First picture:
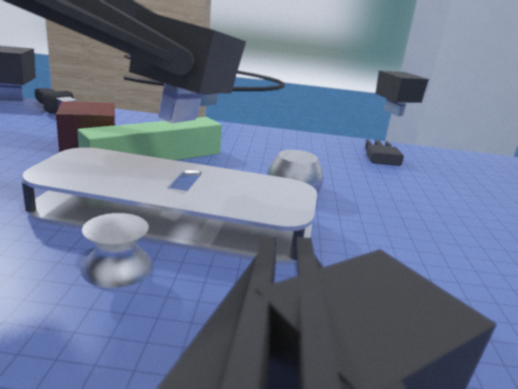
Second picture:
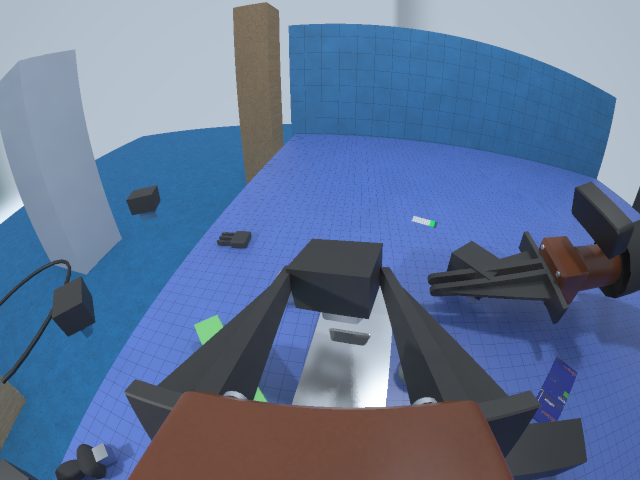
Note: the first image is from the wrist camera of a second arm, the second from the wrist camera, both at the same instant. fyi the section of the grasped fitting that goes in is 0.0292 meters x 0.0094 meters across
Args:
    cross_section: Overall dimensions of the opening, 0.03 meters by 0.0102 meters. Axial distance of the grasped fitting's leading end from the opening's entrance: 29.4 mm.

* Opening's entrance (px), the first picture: (184, 180)
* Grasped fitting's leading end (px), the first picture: (176, 119)
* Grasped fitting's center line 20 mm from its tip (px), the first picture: (185, 78)
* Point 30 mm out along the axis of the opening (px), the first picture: (186, 122)
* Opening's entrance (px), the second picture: (349, 337)
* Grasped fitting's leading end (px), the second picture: (342, 317)
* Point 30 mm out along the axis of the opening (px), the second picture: (352, 310)
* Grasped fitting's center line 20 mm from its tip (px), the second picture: (340, 291)
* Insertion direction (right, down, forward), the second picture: [0.00, 0.82, 0.57]
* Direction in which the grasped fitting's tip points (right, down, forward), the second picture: [0.11, 0.90, 0.42]
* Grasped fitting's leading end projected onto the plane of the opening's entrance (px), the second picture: (339, 343)
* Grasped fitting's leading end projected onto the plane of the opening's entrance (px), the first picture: (175, 174)

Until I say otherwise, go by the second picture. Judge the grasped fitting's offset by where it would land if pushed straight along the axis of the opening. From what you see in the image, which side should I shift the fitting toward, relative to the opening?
The right

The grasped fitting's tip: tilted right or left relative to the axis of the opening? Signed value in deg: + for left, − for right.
-7

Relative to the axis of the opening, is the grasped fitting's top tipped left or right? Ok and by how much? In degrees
7 degrees left

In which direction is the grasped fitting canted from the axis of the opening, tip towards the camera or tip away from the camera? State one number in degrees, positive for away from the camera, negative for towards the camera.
-9

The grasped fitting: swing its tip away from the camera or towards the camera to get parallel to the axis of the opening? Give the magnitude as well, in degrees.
9 degrees away

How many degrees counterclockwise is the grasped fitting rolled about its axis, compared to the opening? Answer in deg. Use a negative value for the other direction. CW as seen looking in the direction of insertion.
-7

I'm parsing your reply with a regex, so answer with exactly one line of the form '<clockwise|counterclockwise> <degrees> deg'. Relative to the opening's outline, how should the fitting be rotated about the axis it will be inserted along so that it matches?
counterclockwise 7 deg

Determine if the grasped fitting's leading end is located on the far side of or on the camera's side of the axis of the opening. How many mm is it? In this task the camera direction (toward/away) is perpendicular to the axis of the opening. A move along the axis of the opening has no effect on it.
6.2 mm to the camera's side

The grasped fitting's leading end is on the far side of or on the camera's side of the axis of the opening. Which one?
Camera's side
